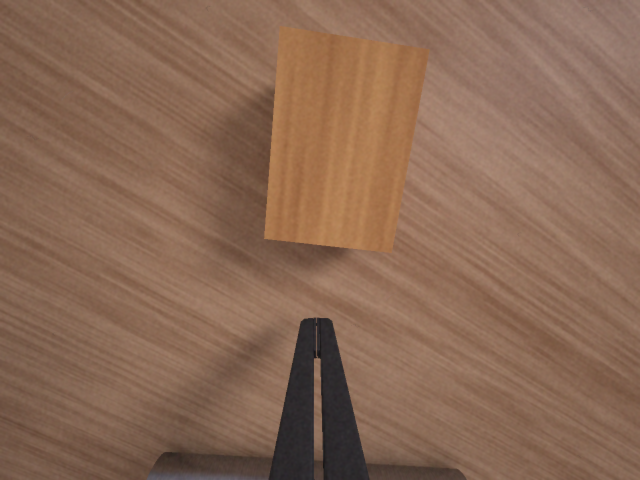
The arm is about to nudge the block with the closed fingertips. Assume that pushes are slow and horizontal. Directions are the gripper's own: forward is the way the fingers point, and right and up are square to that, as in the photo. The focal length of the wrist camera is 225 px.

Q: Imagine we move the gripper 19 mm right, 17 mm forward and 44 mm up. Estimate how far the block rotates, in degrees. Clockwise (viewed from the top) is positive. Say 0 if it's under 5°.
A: -13

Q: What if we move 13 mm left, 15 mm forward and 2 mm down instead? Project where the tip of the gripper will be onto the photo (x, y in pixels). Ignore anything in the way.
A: (289, 299)

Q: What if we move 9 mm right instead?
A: (338, 321)

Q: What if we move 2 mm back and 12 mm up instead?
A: (316, 306)

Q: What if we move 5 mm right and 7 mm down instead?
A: (328, 332)
